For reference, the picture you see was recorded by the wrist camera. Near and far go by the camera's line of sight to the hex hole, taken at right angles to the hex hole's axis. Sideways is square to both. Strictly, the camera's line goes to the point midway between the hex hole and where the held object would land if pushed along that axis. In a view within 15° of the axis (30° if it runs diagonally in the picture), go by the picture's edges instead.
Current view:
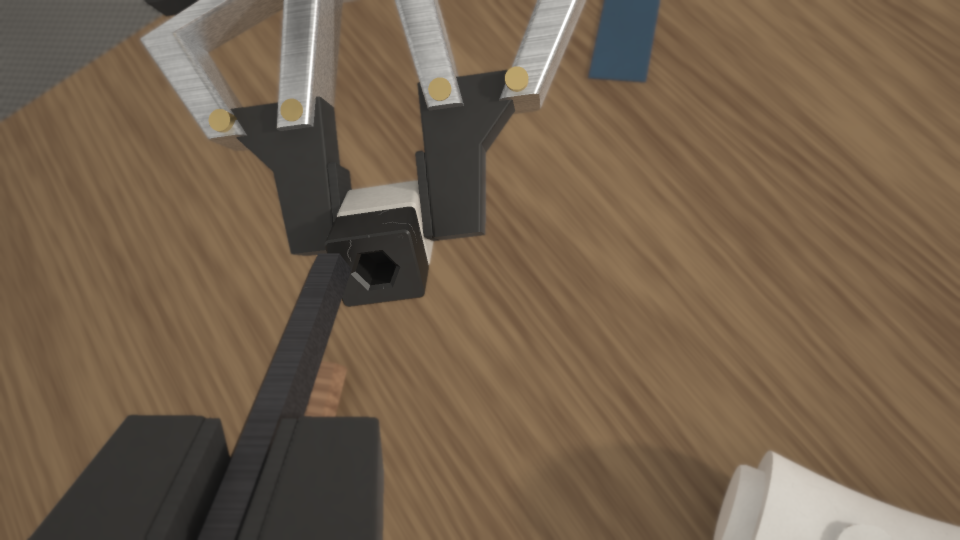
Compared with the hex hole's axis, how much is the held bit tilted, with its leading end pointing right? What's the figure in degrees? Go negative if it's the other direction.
-1
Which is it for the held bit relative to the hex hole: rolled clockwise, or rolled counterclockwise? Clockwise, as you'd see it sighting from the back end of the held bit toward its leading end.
clockwise
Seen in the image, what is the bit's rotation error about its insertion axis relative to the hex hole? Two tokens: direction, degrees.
clockwise 10
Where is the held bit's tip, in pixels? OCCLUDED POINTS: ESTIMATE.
(331, 267)
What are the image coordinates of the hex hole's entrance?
(375, 270)
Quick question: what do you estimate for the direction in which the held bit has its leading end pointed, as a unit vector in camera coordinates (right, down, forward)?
[0.01, -0.51, 0.86]
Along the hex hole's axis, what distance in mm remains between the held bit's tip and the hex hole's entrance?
3 mm
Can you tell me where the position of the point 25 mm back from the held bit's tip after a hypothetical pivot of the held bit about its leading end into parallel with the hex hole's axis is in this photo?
(296, 353)
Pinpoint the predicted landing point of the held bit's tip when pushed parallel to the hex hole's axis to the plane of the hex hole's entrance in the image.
(334, 259)
